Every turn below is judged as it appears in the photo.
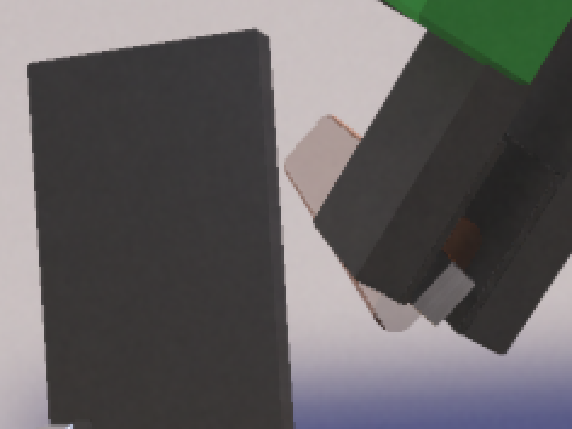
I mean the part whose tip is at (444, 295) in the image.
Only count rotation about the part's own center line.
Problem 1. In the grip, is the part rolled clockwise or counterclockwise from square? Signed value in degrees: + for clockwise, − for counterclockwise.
+12

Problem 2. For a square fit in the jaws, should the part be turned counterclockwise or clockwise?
Counterclockwise
